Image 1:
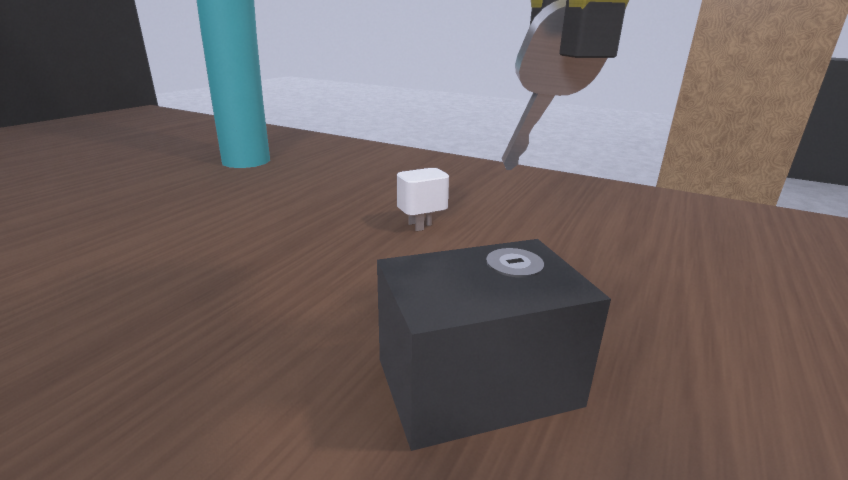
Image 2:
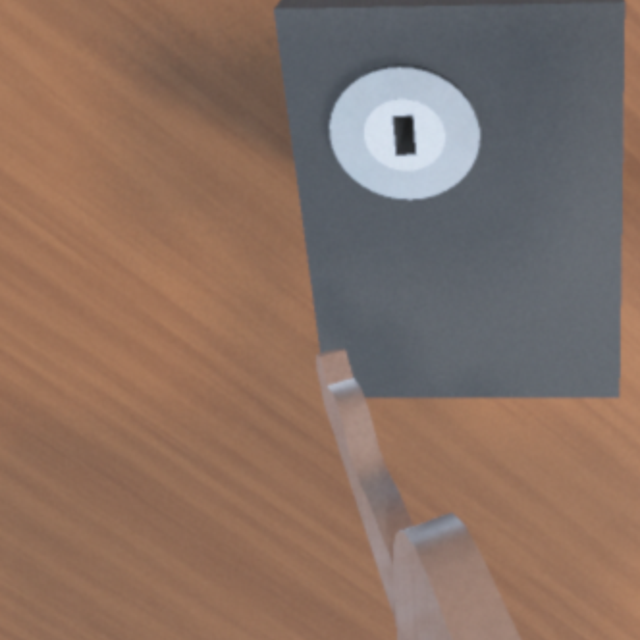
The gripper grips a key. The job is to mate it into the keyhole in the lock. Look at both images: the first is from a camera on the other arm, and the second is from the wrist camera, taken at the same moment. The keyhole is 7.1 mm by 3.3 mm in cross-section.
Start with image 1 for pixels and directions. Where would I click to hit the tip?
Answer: (507, 167)
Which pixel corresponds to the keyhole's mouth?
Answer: (515, 260)
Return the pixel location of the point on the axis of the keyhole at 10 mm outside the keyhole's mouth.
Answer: (517, 238)
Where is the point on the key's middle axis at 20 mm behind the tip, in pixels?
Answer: (529, 123)
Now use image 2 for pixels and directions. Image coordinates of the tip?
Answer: (328, 358)
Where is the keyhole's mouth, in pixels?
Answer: (404, 135)
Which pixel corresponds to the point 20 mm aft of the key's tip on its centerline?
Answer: (375, 489)
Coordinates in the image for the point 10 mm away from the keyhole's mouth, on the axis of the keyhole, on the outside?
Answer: (394, 172)
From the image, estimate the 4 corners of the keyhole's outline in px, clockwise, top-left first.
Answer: (391, 115), (413, 114), (417, 155), (395, 155)
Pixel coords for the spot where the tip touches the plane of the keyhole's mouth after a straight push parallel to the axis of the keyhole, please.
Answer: (384, 168)
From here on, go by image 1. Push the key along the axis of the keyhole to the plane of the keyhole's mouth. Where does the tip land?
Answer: (498, 258)
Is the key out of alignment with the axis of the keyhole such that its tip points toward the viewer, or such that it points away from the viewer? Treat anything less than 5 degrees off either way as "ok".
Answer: away
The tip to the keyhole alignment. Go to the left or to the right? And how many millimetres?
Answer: right, 6.8 mm
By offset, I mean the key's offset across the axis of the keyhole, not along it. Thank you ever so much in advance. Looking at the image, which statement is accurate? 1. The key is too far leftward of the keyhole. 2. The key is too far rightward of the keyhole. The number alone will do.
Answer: 1
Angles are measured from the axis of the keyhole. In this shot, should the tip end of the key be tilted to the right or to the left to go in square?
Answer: It should be tilted to the right.
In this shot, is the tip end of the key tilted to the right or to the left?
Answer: It's tilted to the left.
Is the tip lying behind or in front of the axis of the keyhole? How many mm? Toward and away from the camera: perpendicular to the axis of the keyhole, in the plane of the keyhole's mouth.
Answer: behind, 0.3 mm
